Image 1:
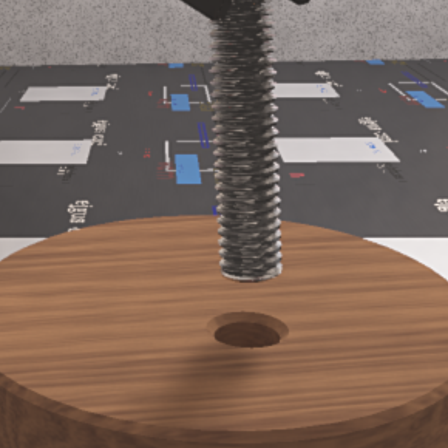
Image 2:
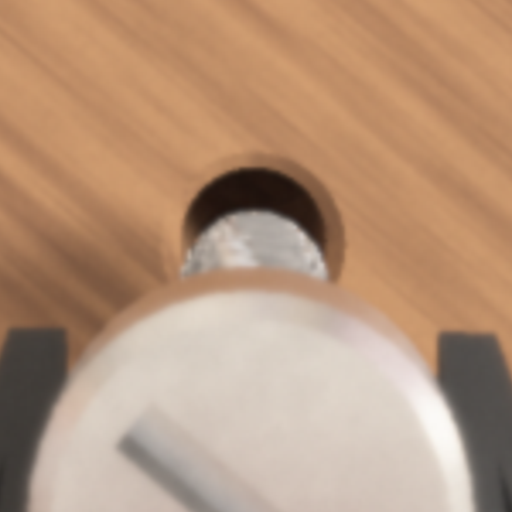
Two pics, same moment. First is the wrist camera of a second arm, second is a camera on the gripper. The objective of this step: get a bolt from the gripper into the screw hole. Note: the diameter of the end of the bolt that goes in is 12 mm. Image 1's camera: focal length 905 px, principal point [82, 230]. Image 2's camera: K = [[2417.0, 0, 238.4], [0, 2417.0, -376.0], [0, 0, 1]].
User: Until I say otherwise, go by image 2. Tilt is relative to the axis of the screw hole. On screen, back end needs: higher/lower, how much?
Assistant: Lower, 5°
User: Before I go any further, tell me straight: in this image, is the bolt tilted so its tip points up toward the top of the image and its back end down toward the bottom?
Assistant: No
